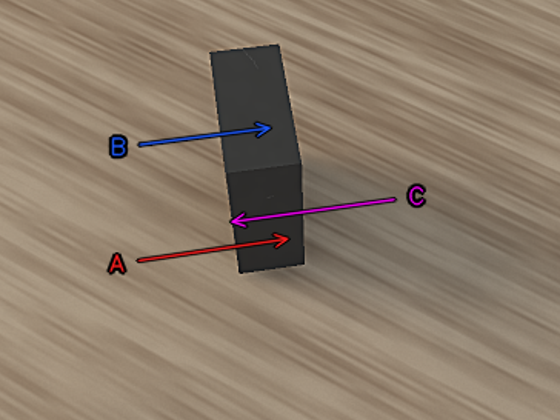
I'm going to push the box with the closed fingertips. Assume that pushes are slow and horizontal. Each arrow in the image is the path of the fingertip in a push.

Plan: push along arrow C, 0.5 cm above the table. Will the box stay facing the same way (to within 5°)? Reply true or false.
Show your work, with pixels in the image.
The push goes from [394, 199] to [232, 221].
In the image, it goes mostly left.
The center of mass is at [258, 161]. Projected to the push's height, it's at [262, 204].
The push's line passes below the center of mass.
Pushing left, below the center of mass, turns it clockwise.
Answer: false
